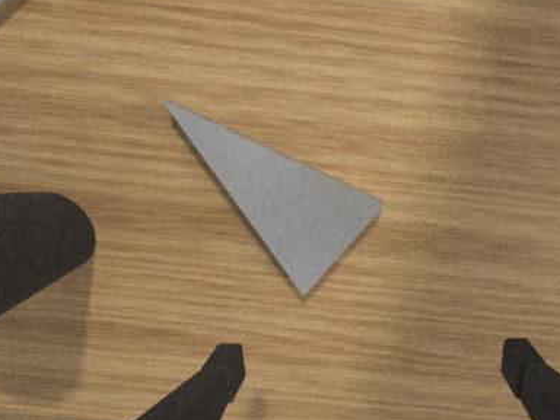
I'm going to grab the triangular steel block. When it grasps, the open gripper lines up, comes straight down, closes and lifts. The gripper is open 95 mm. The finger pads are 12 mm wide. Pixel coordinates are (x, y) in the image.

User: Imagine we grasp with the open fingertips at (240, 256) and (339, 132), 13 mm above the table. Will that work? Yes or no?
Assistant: Yes
